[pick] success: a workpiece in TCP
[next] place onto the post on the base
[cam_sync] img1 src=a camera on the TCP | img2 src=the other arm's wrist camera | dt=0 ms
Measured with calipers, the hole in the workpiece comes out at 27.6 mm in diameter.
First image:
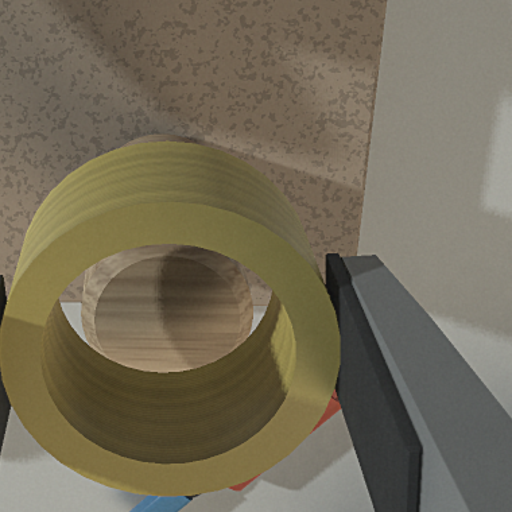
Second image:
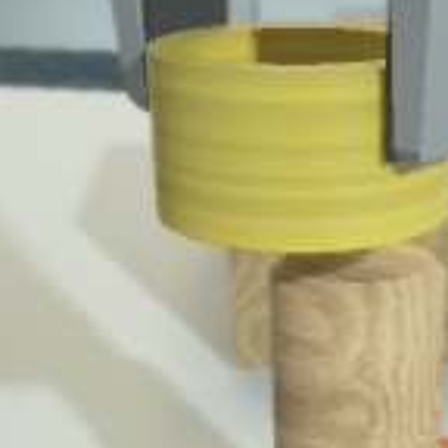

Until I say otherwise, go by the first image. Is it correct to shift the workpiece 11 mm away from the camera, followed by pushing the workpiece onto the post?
Yes. It's already straight, so go ahead.
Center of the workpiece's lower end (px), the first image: (163, 279)
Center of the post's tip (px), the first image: (166, 322)
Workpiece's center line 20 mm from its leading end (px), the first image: (166, 359)
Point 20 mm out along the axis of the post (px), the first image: (170, 400)
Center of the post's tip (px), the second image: (357, 258)
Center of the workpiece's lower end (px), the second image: (302, 210)
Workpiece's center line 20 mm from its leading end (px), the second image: (300, 44)
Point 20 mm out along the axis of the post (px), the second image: (358, 107)
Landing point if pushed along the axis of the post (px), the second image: (303, 278)
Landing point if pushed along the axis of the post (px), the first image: (162, 250)

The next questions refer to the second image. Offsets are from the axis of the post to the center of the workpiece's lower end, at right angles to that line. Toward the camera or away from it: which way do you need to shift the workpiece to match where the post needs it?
Away

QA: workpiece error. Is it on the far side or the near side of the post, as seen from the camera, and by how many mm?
Near side, 8 mm
